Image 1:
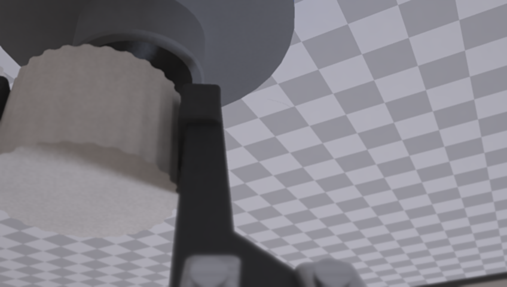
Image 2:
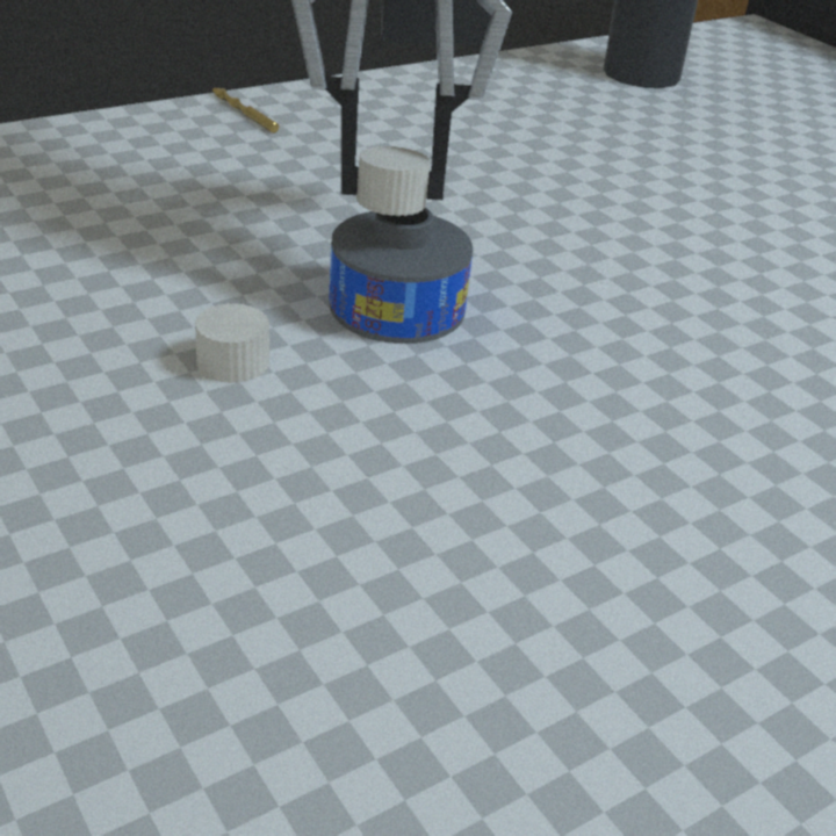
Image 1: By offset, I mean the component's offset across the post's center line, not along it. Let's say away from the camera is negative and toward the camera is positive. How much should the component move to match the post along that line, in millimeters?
+3 mm
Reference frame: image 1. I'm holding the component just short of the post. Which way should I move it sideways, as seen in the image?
Right.
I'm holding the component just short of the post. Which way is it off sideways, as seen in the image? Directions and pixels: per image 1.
Left.
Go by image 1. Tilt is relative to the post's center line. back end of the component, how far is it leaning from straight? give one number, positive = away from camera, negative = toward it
-5°
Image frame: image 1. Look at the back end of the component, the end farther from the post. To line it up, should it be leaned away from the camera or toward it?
Away
